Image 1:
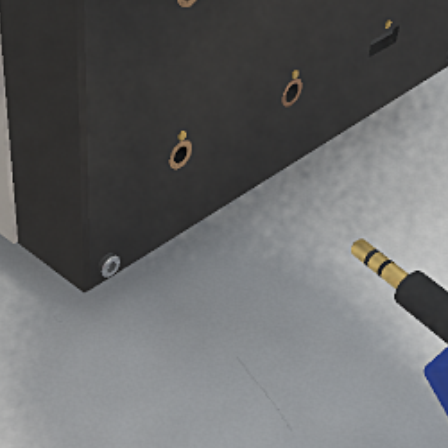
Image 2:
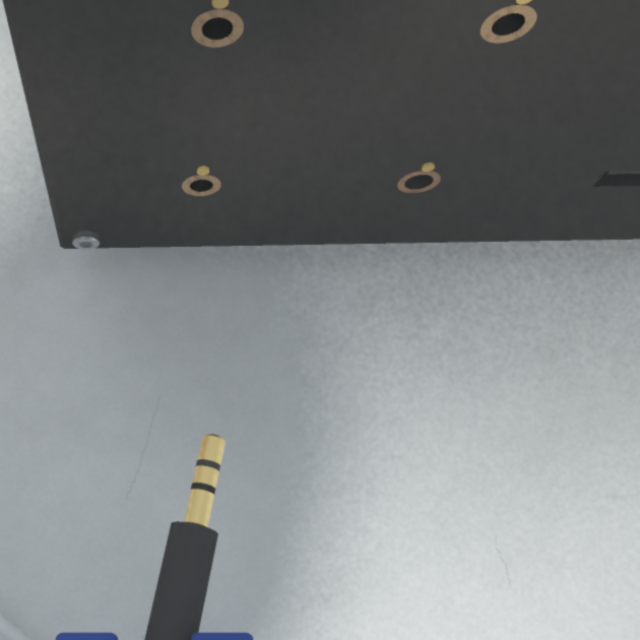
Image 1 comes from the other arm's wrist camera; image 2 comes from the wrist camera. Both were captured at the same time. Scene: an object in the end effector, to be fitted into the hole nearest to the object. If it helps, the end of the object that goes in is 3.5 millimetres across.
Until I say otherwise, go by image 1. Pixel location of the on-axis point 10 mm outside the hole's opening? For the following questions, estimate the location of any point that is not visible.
(216, 175)
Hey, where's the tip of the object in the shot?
(356, 245)
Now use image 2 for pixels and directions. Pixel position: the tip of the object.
(214, 436)
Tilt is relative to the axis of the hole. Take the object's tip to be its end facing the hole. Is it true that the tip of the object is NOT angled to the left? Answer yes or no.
yes
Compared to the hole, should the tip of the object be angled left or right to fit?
Left.
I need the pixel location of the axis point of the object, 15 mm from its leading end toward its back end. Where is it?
(193, 536)
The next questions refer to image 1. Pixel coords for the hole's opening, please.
(180, 154)
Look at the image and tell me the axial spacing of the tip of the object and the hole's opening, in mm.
44.2 mm
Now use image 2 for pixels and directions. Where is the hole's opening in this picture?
(201, 185)
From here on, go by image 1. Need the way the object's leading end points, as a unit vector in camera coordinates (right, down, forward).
[-0.52, -0.50, 0.69]
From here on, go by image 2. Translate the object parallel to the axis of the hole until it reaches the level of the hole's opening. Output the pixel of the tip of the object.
(203, 175)
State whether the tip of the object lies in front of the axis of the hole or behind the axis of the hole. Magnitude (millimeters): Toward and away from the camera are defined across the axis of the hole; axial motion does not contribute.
In front, 2.9 mm
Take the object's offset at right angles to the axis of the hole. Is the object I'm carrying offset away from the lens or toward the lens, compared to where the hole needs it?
It's offset toward the lens.
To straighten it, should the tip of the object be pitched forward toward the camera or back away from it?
The tip should be pitched forward toward the camera.
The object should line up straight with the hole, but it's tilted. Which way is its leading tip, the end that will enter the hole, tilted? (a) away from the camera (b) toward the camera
a
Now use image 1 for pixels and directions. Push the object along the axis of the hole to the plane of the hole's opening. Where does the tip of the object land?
(181, 142)
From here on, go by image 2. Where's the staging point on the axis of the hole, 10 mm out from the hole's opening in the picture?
(203, 238)
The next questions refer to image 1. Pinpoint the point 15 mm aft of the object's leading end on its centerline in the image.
(413, 290)
